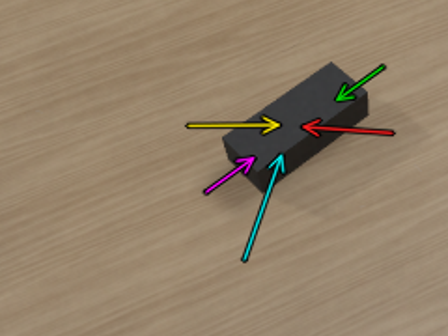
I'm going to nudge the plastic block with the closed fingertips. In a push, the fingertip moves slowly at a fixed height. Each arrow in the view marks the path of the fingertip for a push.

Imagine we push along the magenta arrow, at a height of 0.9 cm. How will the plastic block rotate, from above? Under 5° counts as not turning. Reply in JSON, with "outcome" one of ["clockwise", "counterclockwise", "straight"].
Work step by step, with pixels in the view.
The push goes from (206, 192) to (253, 158).
In the view, it goes mostly right.
The center of mass is at (297, 125).
The push's line passes through the center of mass.
Pushing right, through the center of mass, slides it with almost no turn.
Answer: {"outcome": "straight"}
